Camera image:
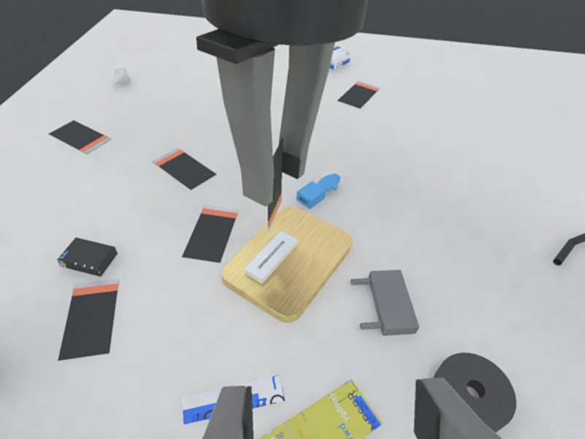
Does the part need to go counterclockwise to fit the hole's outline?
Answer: No
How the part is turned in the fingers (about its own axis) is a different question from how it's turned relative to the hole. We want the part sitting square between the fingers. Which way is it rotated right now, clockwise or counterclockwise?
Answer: Right now it's rotated counterclockwise, by 18.6°.
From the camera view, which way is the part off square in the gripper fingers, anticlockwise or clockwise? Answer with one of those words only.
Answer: anticlockwise
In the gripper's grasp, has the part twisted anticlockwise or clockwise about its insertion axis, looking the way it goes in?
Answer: Anticlockwise
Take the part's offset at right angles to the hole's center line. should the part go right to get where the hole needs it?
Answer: no
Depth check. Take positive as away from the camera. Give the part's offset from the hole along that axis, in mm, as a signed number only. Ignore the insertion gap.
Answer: +15.4
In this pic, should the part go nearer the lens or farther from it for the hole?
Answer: Nearer
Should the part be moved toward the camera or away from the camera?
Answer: toward the camera
